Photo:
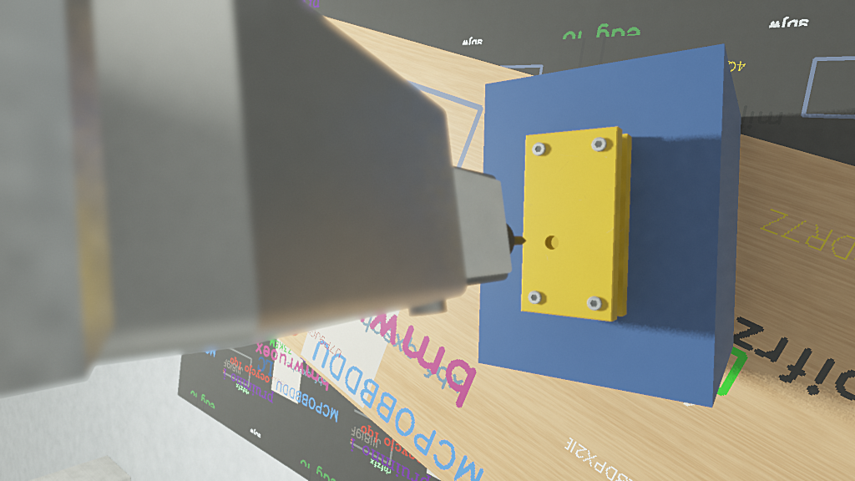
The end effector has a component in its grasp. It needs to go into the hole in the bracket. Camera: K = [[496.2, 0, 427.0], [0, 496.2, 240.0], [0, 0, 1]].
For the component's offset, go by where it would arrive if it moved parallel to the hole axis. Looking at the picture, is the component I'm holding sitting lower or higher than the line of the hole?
higher
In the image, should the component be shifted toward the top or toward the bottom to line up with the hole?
Toward the bottom
